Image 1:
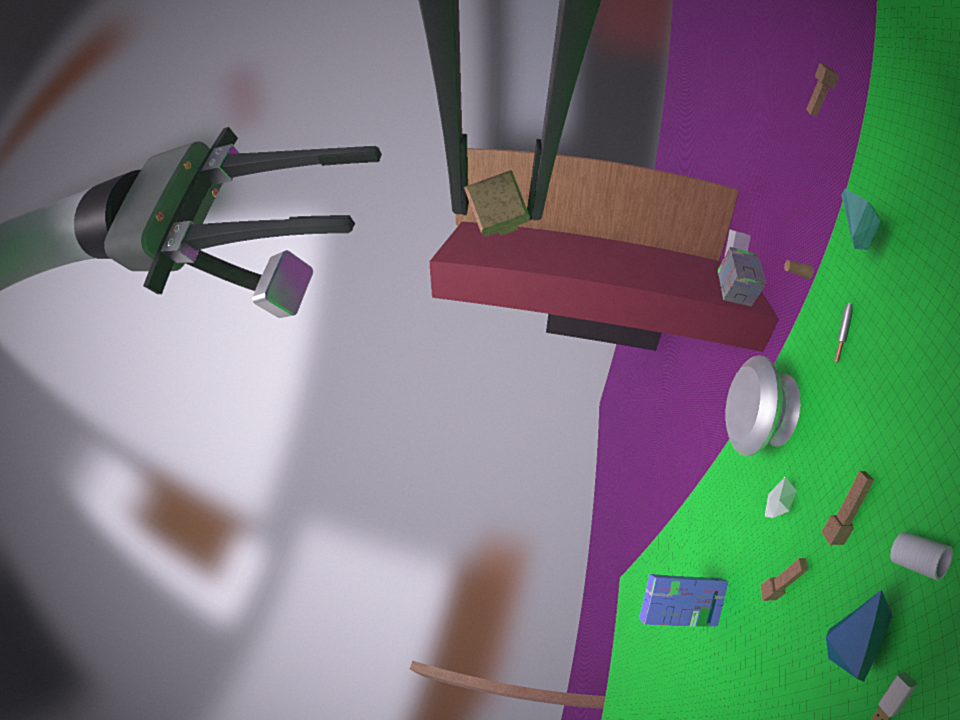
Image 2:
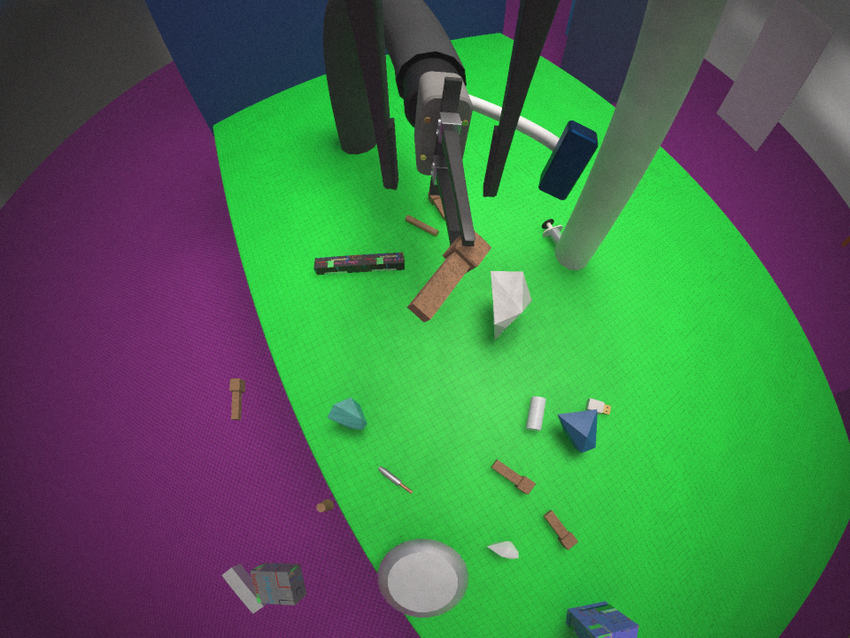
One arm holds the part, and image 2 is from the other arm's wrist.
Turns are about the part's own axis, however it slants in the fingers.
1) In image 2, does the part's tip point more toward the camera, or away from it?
Toward
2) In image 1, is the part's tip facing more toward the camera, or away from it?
Away
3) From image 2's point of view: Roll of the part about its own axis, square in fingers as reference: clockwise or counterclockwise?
Clockwise
